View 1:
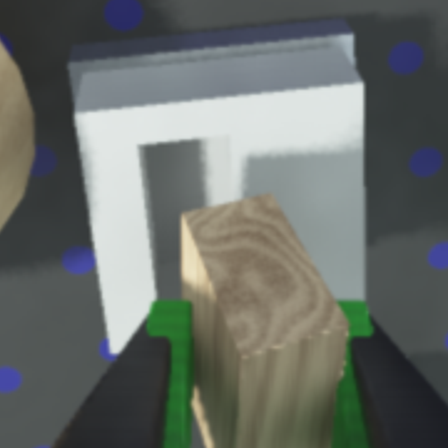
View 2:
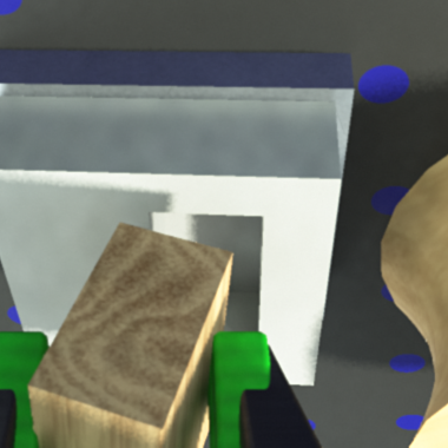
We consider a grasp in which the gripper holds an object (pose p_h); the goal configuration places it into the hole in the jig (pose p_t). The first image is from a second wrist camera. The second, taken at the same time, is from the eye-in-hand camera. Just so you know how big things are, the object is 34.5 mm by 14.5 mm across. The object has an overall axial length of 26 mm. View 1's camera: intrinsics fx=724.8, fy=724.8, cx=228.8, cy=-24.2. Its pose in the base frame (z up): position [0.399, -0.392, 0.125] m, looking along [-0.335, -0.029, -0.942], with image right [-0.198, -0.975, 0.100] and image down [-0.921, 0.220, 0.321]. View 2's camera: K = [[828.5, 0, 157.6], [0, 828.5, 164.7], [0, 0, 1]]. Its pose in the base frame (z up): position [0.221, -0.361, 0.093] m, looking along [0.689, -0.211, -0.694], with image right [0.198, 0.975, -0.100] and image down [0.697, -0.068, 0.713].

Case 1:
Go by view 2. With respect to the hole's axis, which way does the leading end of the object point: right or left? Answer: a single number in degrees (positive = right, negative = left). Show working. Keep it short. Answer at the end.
Leading end at (171, 326)
10 mm back along its center line: (145, 385)
If it were straight, that would be at (164, 393)
The difference has a component of 19.1 px left
At about 7.91 px/mm, that's 19.1 / 7.91 = 2.4 mm
Its back end leans asin(2.4 / 10) = 14° that way, so its leading end points right
So: 14
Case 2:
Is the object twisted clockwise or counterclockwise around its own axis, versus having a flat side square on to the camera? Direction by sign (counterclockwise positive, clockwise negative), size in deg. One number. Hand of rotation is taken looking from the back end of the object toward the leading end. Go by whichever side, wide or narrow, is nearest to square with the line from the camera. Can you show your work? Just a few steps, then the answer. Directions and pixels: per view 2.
Across its leading end, its midline runs from (121, 311) to (222, 341)
Square to the camera, that would run from (122, 304) to (220, 348)
So it's rolled about 13° counterclockwise
So: 13
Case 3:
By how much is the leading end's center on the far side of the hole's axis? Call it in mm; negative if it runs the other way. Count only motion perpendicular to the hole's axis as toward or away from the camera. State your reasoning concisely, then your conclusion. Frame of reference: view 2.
View 2: leading end at (171, 326), hole at (208, 293)
View 1: leading end at (224, 285), hole at (192, 228)
Let g be the gap along the axis, d the offset away from view 2's camera, and s the offset to the right in view 2
s ≈ -4.8 mm
In view 2 it looks 4.8 mm out along the axis: 0.81 g + 0.58 d + 0.01 s = 4.8
In view 1 it looks 9.1 mm out along the axis: 0.62 g - 0.79 d - 0.06 s = 9.1
Solving: g = 8.9 mm, d = -4.1 mm
So: -4.1
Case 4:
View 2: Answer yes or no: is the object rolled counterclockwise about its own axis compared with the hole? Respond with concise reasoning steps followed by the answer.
Across its leading end, its midline runs from (121, 311) to (222, 341)
Matched to the hole, that would run from (121, 313) to (222, 339)
So it's rolled about 4° clockwise
So: No
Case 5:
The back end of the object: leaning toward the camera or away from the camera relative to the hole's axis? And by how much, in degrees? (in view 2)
5 degrees toward
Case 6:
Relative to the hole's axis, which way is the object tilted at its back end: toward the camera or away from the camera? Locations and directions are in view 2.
Toward
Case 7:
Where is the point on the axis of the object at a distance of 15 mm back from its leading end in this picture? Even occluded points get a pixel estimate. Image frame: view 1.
(259, 364)
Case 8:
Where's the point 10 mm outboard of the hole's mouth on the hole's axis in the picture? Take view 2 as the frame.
(204, 353)
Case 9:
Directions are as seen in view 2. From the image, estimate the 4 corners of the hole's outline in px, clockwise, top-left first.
(148, 212), (263, 216), (258, 360), (164, 355)
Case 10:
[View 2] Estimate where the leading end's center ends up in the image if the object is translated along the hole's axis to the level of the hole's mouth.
(176, 272)
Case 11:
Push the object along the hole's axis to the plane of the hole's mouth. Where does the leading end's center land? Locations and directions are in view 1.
(219, 247)
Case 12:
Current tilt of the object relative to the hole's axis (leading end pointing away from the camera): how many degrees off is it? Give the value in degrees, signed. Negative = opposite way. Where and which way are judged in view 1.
-7
